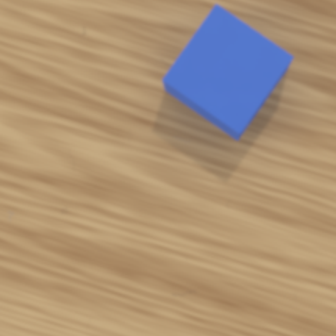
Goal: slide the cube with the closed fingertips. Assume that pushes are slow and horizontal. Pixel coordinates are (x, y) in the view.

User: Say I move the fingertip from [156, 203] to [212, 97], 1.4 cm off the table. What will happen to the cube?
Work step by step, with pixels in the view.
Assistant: In the view, it goes mostly up.
The center of mass is at [227, 74].
The push's line passes through the center of mass.
Pushing up, through the center of mass, slides it with almost no turn.
Answer: It slides along with almost no turn.
